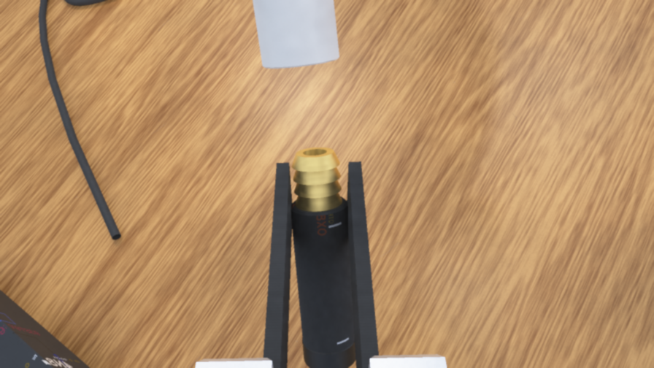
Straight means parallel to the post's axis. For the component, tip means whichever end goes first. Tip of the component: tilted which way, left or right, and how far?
3° to the right

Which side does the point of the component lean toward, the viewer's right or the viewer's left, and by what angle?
The viewer's right, 3°

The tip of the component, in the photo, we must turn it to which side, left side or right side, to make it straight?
left

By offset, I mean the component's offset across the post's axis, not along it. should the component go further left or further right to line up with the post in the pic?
further right

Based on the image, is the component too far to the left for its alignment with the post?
Yes

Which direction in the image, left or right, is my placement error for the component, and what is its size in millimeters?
Left, 1.6 mm

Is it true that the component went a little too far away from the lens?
No
